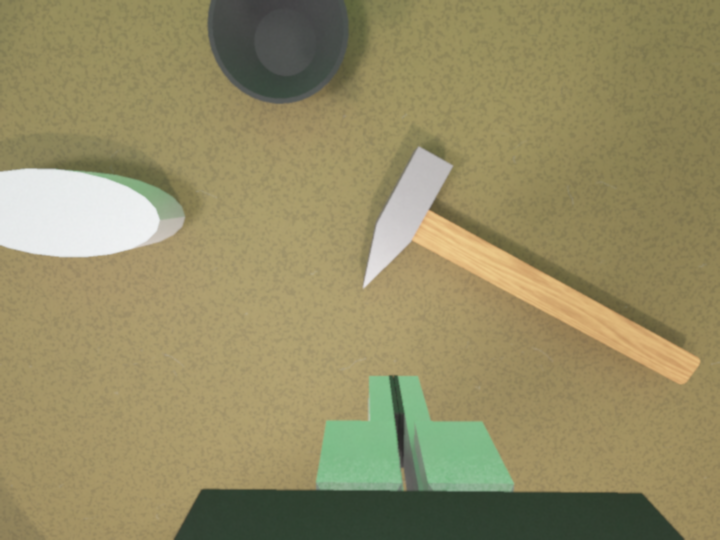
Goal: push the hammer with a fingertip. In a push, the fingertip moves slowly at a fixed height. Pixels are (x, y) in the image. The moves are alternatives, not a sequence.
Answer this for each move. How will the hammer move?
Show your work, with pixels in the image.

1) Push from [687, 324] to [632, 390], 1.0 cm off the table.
Center of mass: [424, 222]
Looking along the push, its line passes 22.7 cm left of the center of mass.
Pushing on the left turns it clockwise.
Answer: It slides, and turns clockwise by about 15° (seen from above).

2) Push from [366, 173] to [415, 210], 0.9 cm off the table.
Center of mass: [424, 222]
Looking along the push, its line passes 0.3 cm left of the center of mass.
That leaves almost no lever to turn it.
Answer: It slides along with almost no turn.
